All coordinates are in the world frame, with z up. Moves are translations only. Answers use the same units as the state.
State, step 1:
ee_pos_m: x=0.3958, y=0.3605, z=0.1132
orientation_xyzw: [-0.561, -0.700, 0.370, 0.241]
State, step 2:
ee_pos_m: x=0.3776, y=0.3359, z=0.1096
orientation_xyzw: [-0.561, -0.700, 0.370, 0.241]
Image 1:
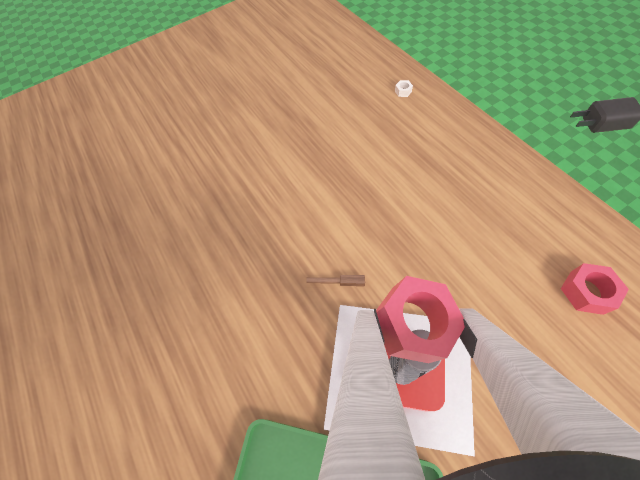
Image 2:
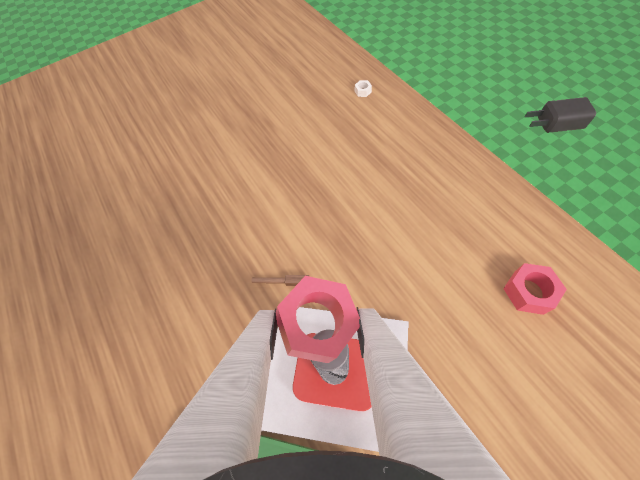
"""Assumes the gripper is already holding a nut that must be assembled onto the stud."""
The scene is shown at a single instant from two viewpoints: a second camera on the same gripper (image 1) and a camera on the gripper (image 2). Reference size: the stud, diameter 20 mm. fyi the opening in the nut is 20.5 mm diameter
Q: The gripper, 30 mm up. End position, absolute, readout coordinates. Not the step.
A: x=0.3776, y=0.3359, z=0.1396
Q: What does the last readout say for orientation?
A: [-0.561, -0.700, 0.370, 0.241]
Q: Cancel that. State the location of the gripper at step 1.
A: x=0.3958, y=0.3605, z=0.1132
